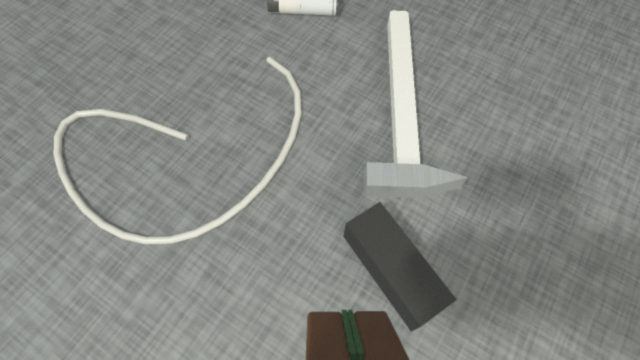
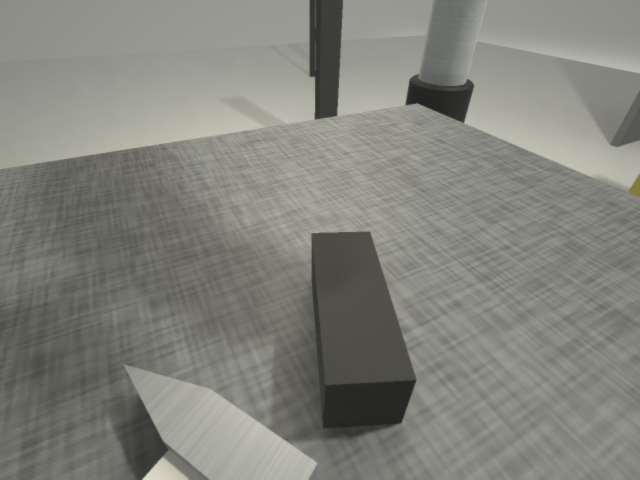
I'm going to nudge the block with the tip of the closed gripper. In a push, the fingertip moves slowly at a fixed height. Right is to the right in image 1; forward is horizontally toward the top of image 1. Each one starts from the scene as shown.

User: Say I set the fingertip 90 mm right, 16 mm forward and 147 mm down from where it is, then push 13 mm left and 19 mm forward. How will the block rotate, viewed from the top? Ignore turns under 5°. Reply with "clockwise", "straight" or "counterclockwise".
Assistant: straight

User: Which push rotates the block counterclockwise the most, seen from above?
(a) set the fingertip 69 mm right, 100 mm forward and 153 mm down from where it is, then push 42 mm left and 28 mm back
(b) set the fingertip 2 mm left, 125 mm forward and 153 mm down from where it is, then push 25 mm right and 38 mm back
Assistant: (a)

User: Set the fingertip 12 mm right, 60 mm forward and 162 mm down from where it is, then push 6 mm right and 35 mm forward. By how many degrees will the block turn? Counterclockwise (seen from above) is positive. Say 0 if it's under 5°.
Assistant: -22

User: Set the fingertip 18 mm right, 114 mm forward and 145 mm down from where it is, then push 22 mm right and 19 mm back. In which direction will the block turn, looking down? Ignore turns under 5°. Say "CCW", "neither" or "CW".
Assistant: CW

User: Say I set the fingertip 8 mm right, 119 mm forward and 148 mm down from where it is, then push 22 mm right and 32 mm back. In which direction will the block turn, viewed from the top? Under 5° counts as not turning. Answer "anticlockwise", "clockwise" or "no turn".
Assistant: no turn

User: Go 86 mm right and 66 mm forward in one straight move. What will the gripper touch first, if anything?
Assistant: Nothing
